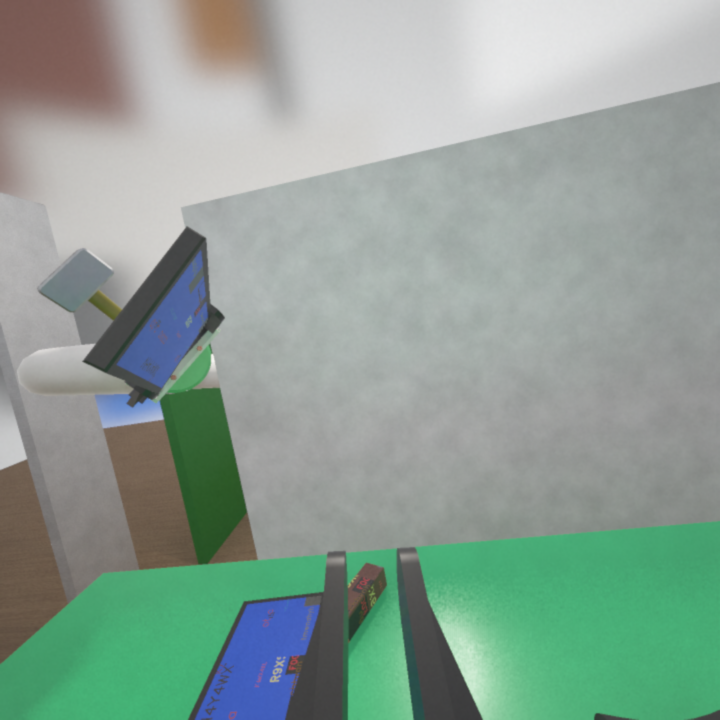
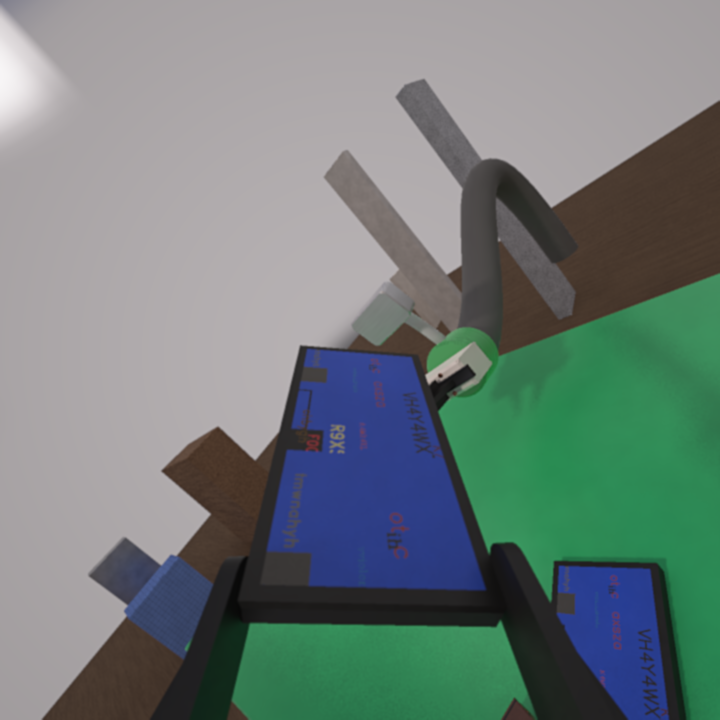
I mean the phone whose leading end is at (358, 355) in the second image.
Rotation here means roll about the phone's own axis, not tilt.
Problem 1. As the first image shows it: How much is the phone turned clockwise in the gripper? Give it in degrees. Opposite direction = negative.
-8
